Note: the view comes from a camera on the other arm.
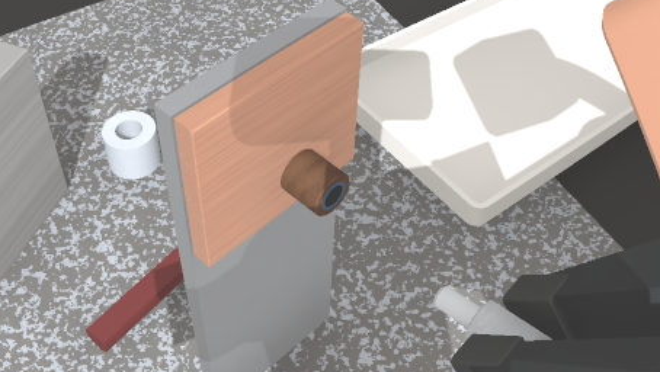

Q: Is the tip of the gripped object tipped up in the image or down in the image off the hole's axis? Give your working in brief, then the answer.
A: Tip at [438, 294]
10 mm back along its center line: [474, 317]
If it were straight, that would be at [472, 319]
The difference has a component of 2.6 px up in the image
At about 4.47 px/mm, that's 2.6 / 4.47 = 0.6 mm
Its tail end leans asin(0.6 / 10) = 3° that way, so its tip points down in the image
Answer: down
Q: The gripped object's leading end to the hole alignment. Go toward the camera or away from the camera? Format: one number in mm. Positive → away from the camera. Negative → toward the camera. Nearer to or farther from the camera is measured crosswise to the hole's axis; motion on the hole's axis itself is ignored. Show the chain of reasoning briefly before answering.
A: Tip at [438, 294], hole at [333, 196]
Gap along the axis ≈ 34.7 mm
Pushed straight in, it lands at [328, 211]
Its miss has a component of 4.8 px away from the camera
Scale that way ≈ 1.77 px/mm
Offset = 4.8 / 1.77 = 2.7 mm
Answer: -2.7
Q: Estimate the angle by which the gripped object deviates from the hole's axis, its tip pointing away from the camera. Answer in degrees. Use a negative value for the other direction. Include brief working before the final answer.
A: Tip at [438, 294]
10 mm back along its center line: [474, 317]
If it were straight, that would be at [472, 319]
The difference has a component of 0.3 px away from the camera
At about 0.97 px/mm, that's 0.3 / 0.97 = 0.3 mm
Its tail end leans asin(0.3 / 10) = 2° that way, so its tip points toward the camera
Answer: -2
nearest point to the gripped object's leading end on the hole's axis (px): [445, 279]
